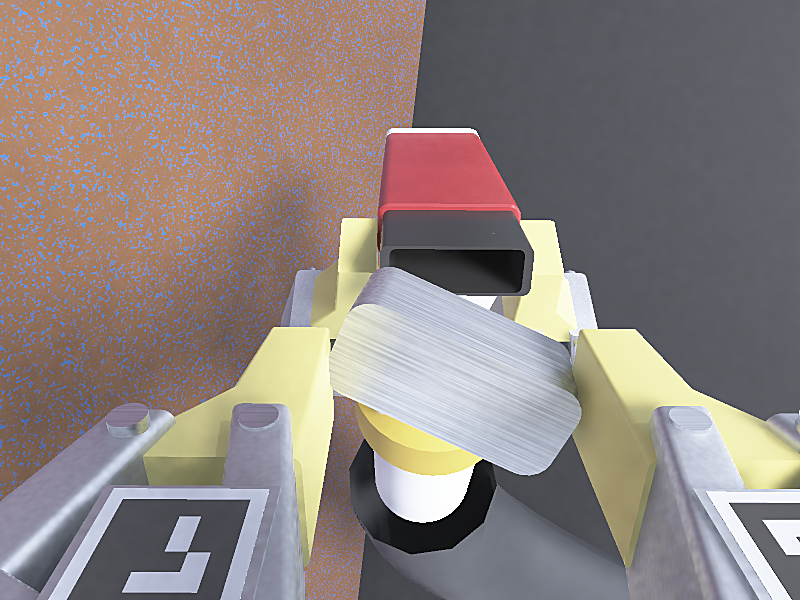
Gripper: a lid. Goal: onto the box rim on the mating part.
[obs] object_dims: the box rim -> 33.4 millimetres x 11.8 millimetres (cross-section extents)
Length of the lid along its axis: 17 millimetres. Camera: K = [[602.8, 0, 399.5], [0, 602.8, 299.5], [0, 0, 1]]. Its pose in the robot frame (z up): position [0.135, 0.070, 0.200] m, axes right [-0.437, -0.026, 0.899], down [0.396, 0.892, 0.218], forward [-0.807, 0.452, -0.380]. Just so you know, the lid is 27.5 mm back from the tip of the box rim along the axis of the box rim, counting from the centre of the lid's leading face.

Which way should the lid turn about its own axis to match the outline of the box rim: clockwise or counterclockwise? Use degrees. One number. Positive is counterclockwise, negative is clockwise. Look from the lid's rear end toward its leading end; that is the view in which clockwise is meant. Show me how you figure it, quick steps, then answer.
Across its leading end, its midline runs from (360, 298) to (555, 388)
Matched to the box rim, that would run from (352, 335) to (568, 352)
So it's rolled about 22° clockwise
Final answer: 22
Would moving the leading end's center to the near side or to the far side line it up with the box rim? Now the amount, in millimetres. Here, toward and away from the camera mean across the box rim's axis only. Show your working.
Leading end at (458, 343), box rim at (456, 271)
Gap along the axis ≈ 27.5 mm
Pushed straight on, it lands at (447, 279)
Its miss has a component of 6.3 px to the far side
Scale that way ≈ 4.14 px/mm
Offset = 6.3 / 4.14 = 1.5 mm
Final answer: Near side, 1.5 mm
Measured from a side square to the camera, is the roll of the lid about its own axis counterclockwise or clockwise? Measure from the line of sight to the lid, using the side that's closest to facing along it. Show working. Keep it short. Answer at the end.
Across its leading end, its midline runs from (360, 298) to (555, 388)
Square to the camera, that would run from (353, 326) to (566, 361)
So it's rolled about 17° clockwise
Final answer: Clockwise
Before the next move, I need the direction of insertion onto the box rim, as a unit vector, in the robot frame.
[-0.90, 0.00, -0.44]
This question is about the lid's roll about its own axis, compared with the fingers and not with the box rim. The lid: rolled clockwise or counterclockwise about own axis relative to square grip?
Clockwise
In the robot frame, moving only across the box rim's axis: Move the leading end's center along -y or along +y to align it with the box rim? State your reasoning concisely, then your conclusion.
Move right ≈ 2.2 mm, along [-0.42, -0.23, 0.88]
Move to the far side ≈ -1.5 mm, along [-0.09, 0.97, 0.20]
y: 2.2 × -0.23 + -1.5 × 0.97 = -2.0 mm
Final answer: -y
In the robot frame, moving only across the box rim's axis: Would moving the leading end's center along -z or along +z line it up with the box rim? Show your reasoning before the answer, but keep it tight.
Move right ≈ 2.2 mm, along [-0.42, -0.23, 0.88]
Move to the far side ≈ -1.5 mm, along [-0.09, 0.97, 0.20]
z: 2.2 × 0.88 + -1.5 × 0.2 = 1.6 mm
Final answer: +z
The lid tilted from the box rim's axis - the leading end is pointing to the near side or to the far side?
Far side
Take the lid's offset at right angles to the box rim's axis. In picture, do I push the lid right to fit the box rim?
Yes
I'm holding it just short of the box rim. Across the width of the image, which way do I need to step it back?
To the right.
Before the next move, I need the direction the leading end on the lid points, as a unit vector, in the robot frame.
[-0.96, 0.07, -0.29]
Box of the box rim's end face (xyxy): [379, 245, 535, 296]
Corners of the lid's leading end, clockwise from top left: (377, 258), (579, 350), (533, 423), (343, 337)
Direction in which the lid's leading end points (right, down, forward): [0.16, -0.38, 0.91]
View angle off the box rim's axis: 24°
